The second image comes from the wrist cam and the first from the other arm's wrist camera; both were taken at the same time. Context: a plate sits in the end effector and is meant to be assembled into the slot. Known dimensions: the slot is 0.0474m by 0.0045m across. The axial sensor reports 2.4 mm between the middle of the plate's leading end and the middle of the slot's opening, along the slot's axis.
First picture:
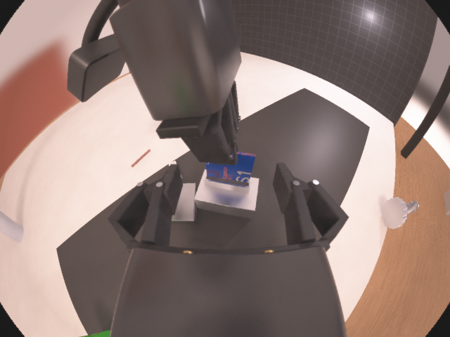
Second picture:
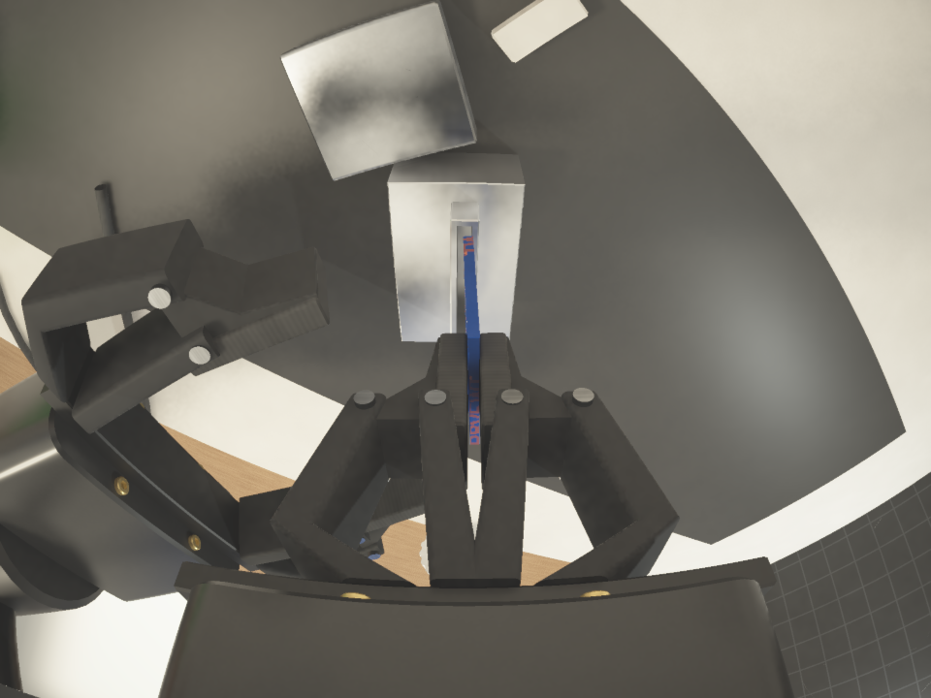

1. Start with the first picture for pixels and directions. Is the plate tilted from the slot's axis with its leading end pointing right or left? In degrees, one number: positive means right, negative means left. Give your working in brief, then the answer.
Leading end at (227, 178)
20 mm back along its center line: (228, 166)
If it were straight, that would be at (227, 166)
The difference has a component of 1.0 px right
At about 1.03 px/mm, that's 1.0 / 1.03 = 1.0 mm
Its tail end leans asin(1.0 / 20) = 3° that way, so its leading end points left
=> -3

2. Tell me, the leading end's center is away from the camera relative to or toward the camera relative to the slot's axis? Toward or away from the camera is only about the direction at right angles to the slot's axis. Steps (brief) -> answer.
The first picture: leading end at (227, 178), slot at (227, 180)
The second picture: leading end at (469, 295), slot at (463, 289)
Let g be the gap along the axis, d the offset away from the first picture's camera, and s the offset to the right in the first picture
s ≈ 0.8 mm
In the first picture it looks 2.8 mm out along the axis: 0.54 g + 0.84 d = 2.8
In the second picture it looks 1.8 mm out along the axis: 0.61 g - 0.18 d + 0.77 s = 1.8
Solving: g = 2.5 mm, d = 1.8 mm
=> Away

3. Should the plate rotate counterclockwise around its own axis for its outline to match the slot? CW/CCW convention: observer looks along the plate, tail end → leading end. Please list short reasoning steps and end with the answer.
Across its leading end, its midline runs from (207, 174) to (249, 181)
Matched to the slot, that would run from (207, 174) to (248, 182)
So it's rolled about 2° counterclockwise
=> No

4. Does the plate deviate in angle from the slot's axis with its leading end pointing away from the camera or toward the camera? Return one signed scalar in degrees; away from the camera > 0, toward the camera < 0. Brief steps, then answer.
If it were straight, the plate would be seen about 34° from end-on
It's seen about 35° from end-on
Its tail end leans 35 - 34 = 1° away from the camera, so its leading end points toward the camera
=> -1

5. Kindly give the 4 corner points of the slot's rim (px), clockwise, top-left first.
(206, 175), (249, 182), (248, 186), (205, 178)

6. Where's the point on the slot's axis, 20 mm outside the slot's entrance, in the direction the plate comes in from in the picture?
(227, 169)

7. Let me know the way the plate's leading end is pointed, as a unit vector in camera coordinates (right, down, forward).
[-0.03, 0.62, 0.78]

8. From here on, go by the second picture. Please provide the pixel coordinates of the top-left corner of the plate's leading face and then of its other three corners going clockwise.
(463, 235), (473, 235), (474, 344), (466, 344)

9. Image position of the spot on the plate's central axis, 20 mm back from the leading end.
(471, 340)

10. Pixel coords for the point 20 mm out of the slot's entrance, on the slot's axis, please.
(462, 332)

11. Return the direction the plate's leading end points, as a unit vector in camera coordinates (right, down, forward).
[-0.03, -0.73, 0.68]

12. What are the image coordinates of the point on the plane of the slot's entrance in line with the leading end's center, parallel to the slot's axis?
(469, 290)

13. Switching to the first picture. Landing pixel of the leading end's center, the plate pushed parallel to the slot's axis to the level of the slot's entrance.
(227, 179)
